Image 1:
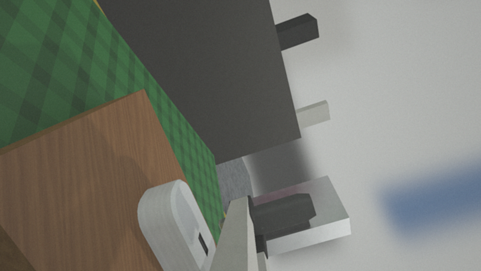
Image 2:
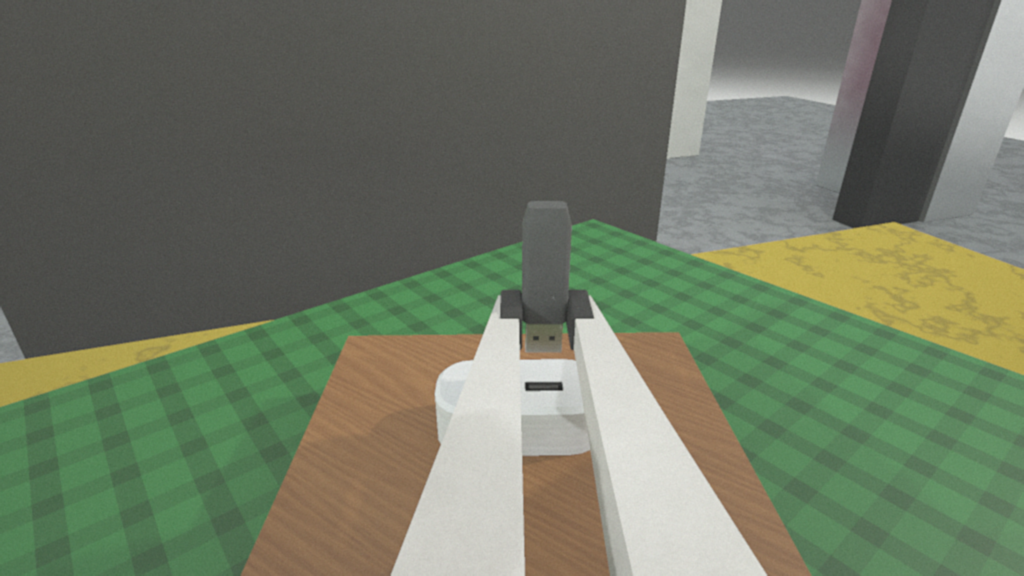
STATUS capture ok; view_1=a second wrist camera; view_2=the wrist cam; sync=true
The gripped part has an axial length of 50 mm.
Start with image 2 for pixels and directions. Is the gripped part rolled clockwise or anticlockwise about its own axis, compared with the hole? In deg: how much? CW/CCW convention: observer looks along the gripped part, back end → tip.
Clockwise, 1.2°

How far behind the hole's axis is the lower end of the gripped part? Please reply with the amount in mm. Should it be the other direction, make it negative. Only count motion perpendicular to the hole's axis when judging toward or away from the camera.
7

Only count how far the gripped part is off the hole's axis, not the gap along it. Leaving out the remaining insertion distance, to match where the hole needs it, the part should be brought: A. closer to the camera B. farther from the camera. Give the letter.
A
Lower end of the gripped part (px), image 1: [222, 230]
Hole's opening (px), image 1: [203, 244]
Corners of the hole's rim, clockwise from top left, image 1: [199, 231], [208, 249], [207, 257], [198, 238]
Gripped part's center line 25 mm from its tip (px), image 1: [266, 217]
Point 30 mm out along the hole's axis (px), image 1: [257, 228]
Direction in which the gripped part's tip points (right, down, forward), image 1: [-0.94, 0.31, 0.11]
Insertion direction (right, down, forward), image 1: [-0.94, 0.31, 0.11]
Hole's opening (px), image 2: [543, 386]
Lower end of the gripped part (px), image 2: [543, 349]
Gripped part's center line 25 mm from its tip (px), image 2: [545, 282]
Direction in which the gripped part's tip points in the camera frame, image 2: [0.00, 0.89, 0.45]
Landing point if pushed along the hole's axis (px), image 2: [542, 374]
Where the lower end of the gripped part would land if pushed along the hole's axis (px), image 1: [205, 235]
